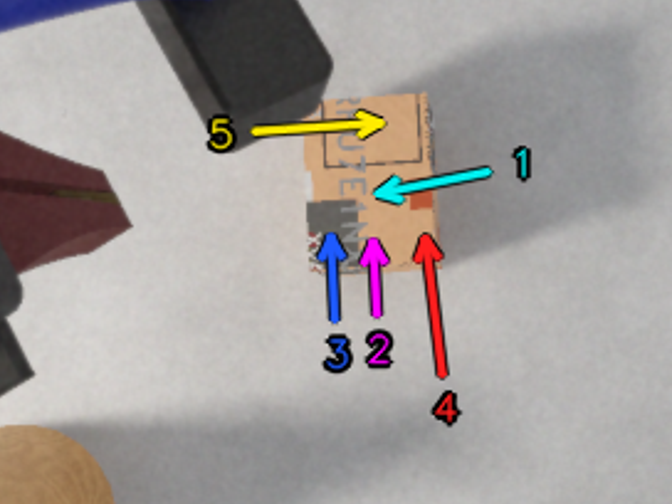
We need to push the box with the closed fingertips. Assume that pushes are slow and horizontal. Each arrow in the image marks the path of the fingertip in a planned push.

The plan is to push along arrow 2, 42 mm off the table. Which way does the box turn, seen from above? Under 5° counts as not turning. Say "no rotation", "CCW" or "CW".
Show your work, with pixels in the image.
The push goes from [376, 314] to [373, 242].
In the image, it goes mostly up.
The center of mass is at [374, 187]. Projected to the push's height, it's at [369, 182].
The push's line passes through the center of mass.
Pushing up, through the center of mass, slides it with almost no turn.
Answer: no rotation
